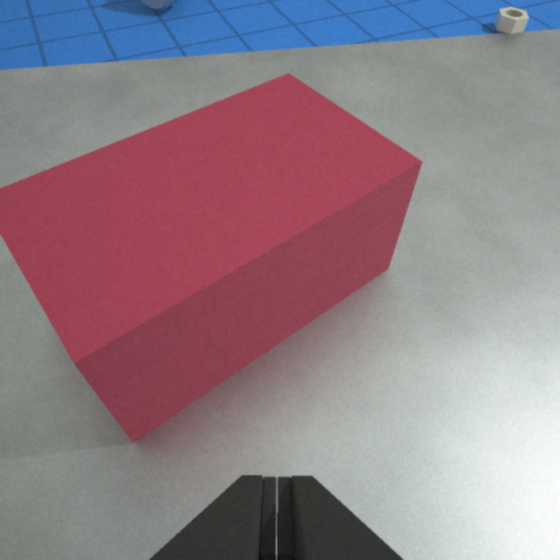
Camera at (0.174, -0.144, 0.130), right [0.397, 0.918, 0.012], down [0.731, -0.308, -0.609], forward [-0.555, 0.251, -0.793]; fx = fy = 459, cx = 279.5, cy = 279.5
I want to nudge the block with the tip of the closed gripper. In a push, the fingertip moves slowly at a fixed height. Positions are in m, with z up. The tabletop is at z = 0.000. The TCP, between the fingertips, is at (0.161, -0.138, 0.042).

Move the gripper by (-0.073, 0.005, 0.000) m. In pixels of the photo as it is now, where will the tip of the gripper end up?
(185, 231)

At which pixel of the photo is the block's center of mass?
(218, 238)

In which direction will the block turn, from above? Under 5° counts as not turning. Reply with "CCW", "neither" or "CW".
CW

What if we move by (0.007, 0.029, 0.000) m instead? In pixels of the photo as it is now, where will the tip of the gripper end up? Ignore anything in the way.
(443, 495)
